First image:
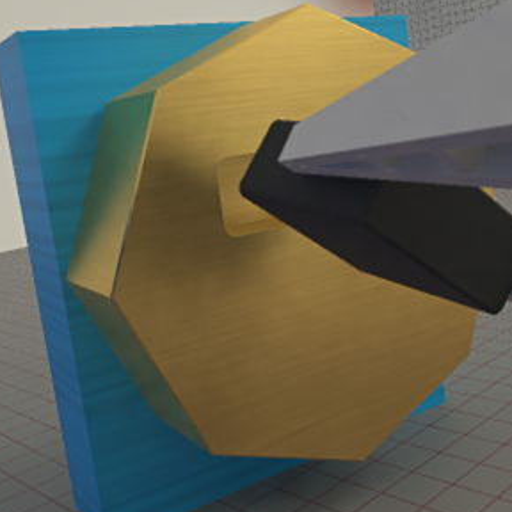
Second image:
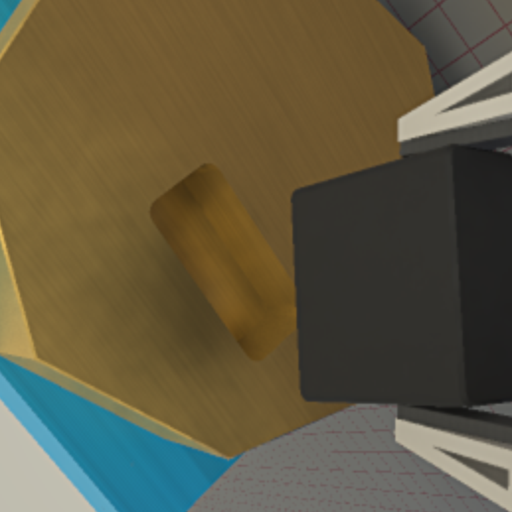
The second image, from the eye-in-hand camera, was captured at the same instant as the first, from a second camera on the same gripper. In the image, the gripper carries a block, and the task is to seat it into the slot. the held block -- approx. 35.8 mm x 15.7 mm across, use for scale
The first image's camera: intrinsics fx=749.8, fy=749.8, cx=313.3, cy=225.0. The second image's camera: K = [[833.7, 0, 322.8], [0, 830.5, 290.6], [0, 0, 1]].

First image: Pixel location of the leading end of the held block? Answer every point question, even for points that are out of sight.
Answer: (322, 199)

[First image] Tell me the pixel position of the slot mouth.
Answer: (294, 185)

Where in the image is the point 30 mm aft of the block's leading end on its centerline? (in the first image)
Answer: (432, 224)

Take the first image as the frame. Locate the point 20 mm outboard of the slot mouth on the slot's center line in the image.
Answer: (348, 186)

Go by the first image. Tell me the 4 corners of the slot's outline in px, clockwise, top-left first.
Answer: (214, 158), (356, 137), (364, 208), (226, 239)

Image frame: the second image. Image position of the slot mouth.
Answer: (233, 264)

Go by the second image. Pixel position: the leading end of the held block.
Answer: (329, 294)

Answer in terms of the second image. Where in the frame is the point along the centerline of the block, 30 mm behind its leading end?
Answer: (463, 278)

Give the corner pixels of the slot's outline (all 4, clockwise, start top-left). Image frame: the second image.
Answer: (143, 208), (211, 157), (312, 312), (255, 367)

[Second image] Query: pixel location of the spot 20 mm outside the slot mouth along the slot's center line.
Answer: (290, 259)

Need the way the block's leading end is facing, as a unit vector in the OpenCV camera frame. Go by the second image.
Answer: [-0.63, 0.08, 0.77]

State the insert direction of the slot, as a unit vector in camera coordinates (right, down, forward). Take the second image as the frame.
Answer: [-0.57, 0.01, 0.82]

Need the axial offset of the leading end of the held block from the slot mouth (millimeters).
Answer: 22.7 mm

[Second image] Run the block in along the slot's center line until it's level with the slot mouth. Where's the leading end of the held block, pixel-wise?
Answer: (261, 295)

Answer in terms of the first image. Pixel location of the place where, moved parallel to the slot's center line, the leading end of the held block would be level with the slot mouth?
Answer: (262, 197)

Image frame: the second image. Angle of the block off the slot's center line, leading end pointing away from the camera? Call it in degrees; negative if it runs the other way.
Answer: -4.7

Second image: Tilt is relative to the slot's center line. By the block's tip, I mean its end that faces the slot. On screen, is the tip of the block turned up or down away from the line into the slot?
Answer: down

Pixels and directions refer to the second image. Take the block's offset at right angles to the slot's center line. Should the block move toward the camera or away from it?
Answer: toward

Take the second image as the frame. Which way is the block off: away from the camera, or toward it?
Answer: away

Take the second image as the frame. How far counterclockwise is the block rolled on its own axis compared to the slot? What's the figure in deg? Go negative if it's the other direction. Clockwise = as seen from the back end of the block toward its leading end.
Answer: -37.6

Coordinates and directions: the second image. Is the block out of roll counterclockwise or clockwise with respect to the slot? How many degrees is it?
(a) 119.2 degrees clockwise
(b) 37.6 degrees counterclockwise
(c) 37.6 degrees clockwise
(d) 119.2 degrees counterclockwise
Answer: c

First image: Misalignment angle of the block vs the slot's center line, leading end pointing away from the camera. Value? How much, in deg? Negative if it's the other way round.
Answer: -1.7
